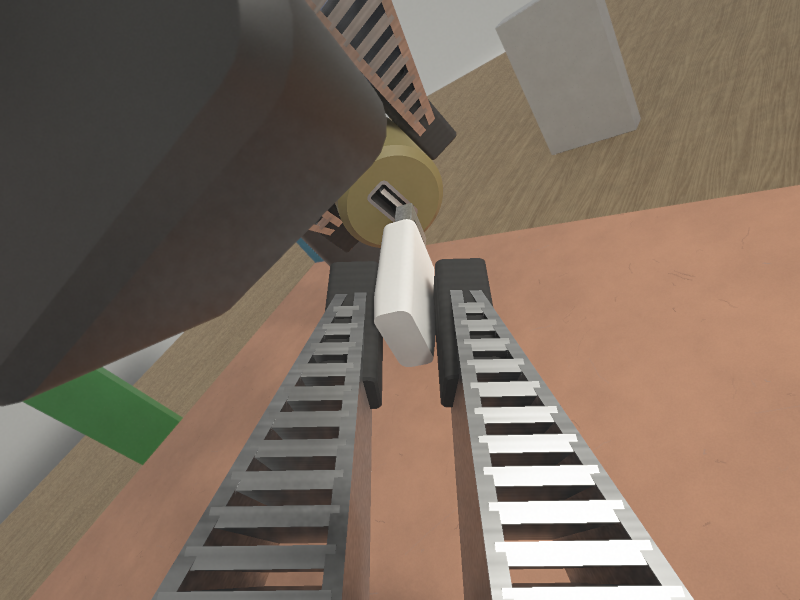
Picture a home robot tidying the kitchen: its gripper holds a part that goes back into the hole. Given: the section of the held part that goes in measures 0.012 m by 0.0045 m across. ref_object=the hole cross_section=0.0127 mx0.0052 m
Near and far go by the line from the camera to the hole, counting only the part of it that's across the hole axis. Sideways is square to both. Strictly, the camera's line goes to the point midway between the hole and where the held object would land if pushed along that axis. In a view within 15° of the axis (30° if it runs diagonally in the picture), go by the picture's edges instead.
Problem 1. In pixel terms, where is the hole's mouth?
(393, 205)

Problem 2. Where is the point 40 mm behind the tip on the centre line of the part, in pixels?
(405, 337)

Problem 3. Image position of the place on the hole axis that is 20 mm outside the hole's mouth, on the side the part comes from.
(416, 241)

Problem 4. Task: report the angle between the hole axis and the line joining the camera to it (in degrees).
29°

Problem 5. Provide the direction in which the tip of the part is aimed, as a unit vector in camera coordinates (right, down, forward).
[0.05, -0.71, 0.71]

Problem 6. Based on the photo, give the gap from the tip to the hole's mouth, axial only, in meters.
0.0035 m

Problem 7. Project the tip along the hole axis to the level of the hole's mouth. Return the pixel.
(407, 217)

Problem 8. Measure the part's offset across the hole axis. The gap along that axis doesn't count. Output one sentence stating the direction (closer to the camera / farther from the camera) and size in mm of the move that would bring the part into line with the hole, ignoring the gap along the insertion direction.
Move it 5.6 mm closer to the camera.

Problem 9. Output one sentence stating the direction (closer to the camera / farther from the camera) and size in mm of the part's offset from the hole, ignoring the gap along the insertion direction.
The part is 5.6 mm farther from the camera.

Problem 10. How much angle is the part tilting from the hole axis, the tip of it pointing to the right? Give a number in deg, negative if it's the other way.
19

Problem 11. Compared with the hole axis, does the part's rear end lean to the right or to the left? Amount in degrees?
left, 19°

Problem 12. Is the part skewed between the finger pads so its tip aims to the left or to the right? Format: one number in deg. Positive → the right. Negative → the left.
3

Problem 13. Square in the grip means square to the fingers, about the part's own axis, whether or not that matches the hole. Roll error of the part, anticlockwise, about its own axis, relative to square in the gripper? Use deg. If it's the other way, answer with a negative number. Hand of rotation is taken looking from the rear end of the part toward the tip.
19

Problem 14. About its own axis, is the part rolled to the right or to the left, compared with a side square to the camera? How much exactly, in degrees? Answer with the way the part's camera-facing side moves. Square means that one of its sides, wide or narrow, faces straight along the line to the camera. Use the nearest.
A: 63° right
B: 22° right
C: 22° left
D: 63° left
C

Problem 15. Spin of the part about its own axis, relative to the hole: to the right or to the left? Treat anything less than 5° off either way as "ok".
right

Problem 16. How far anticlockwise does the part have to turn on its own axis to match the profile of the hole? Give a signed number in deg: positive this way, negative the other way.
22
